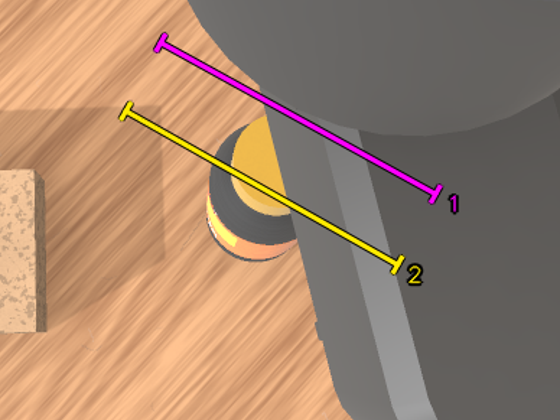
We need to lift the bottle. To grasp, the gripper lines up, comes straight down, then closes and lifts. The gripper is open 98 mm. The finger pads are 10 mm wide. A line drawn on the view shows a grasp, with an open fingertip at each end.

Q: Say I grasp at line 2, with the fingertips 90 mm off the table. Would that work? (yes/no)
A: yes
